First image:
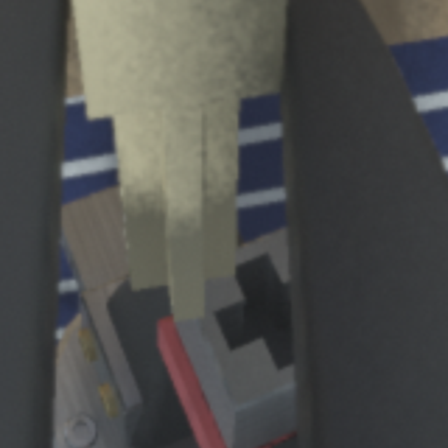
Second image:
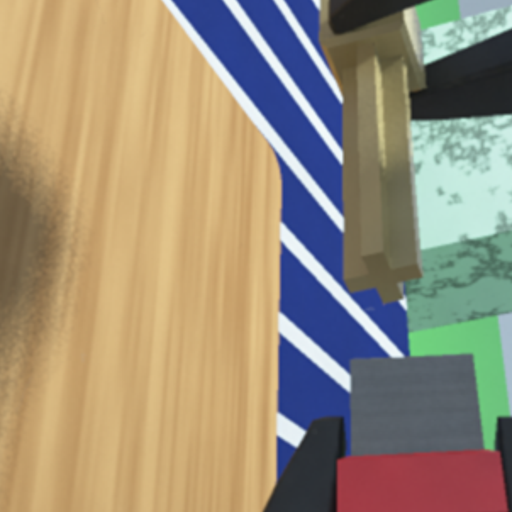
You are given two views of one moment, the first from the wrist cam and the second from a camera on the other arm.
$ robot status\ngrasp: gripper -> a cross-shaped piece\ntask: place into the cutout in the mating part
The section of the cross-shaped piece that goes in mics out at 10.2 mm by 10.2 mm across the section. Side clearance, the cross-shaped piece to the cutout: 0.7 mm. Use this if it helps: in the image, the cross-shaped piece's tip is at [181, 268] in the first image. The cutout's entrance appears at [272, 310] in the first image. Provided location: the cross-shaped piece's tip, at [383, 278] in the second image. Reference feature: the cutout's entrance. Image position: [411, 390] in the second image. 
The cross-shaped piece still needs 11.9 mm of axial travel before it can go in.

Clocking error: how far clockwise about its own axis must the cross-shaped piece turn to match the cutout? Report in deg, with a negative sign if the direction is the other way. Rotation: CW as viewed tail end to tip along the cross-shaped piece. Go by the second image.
-15
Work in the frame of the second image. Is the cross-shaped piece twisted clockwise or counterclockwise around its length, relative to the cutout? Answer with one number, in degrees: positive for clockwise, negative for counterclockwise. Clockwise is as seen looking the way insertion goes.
+15
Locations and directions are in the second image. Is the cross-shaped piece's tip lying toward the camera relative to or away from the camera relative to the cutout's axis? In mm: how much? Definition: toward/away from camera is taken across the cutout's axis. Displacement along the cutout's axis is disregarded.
toward, 9 mm
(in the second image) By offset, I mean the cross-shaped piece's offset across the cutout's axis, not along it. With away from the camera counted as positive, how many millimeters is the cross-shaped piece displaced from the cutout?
-9 mm
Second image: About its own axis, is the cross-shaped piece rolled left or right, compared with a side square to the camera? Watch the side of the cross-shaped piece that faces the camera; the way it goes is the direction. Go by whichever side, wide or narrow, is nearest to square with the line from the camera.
left
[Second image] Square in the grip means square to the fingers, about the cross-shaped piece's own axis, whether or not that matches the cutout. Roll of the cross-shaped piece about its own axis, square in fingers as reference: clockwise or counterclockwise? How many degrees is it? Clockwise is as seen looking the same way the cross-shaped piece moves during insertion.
counterclockwise, 8°
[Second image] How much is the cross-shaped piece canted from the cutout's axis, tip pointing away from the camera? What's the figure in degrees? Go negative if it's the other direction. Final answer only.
+1
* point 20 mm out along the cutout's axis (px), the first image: [281, 226]
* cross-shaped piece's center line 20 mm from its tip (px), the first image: [177, 176]
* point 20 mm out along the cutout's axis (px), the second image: [404, 277]
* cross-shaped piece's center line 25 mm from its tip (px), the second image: [377, 152]
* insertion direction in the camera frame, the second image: [0.06, 0.73, -0.68]
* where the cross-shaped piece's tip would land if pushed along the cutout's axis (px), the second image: [386, 349]
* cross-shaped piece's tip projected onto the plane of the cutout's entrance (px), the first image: [181, 315]
